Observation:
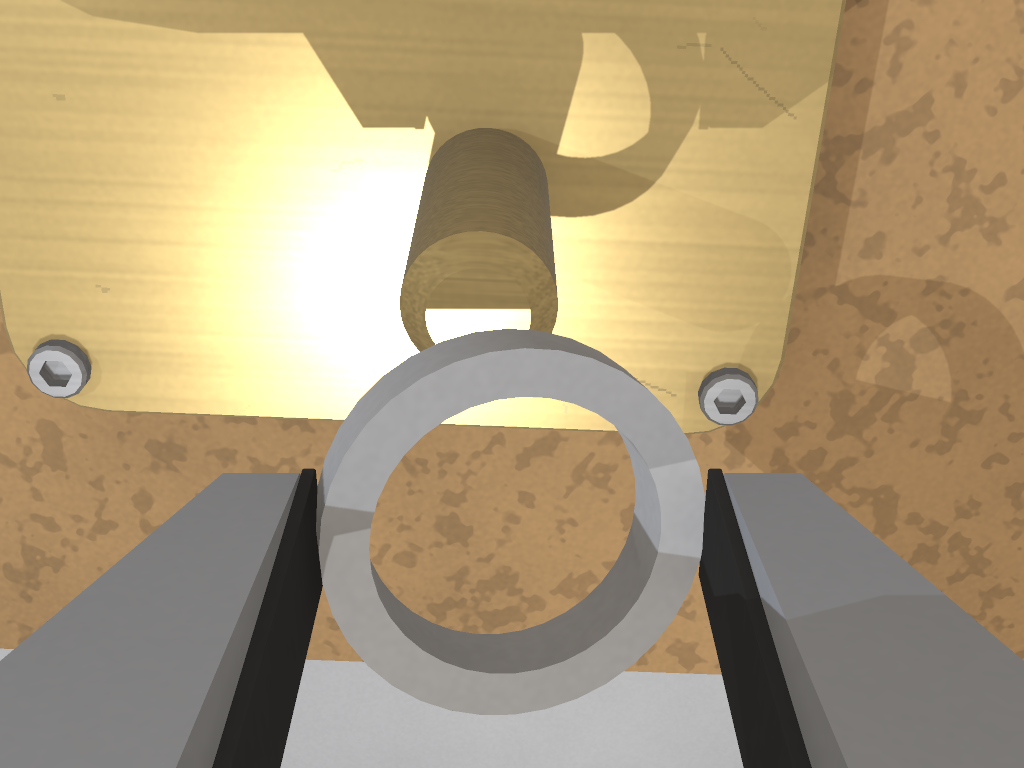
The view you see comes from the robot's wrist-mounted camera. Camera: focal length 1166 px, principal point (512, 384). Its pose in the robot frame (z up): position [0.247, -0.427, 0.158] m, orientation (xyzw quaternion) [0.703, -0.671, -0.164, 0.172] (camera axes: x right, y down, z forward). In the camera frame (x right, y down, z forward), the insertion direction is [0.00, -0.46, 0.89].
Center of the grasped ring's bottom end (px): (501, 507)
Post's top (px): (478, 317)
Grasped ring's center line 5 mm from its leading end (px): (517, 537)
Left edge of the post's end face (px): (425, 315)
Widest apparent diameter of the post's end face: 105 px
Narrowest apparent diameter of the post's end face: 96 px
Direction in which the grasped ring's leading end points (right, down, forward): [-0.21, -0.27, 0.94]
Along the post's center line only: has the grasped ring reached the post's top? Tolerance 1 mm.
No
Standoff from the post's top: 10.1 mm
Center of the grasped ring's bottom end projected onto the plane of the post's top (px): (502, 433)
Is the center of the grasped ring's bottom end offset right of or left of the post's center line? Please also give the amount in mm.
Right, 2.1 mm
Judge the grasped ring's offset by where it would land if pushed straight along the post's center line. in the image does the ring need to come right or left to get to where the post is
left
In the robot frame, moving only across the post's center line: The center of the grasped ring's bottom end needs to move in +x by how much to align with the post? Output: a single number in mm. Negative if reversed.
9.4
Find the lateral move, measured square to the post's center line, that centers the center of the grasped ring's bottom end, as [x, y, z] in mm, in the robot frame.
[9.4, 2.2, 0.0]
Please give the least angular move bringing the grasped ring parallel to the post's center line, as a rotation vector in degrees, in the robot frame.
[-11, -12, 0]
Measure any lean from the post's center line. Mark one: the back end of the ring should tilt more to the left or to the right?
left
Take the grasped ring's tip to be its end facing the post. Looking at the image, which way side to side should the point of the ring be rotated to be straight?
Right
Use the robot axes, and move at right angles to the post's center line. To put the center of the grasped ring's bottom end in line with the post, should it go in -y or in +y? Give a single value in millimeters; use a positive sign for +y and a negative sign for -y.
2.2
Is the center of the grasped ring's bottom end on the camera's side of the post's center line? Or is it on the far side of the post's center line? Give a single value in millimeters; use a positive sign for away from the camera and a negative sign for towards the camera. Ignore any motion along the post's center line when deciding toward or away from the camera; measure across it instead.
9.4
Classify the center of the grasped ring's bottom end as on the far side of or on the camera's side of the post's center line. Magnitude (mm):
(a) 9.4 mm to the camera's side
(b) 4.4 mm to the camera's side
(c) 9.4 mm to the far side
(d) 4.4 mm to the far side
c
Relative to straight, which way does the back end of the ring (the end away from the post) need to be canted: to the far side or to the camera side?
Far side
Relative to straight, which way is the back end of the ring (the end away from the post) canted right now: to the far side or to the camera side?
Camera side
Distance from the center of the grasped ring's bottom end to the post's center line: 9.7 mm
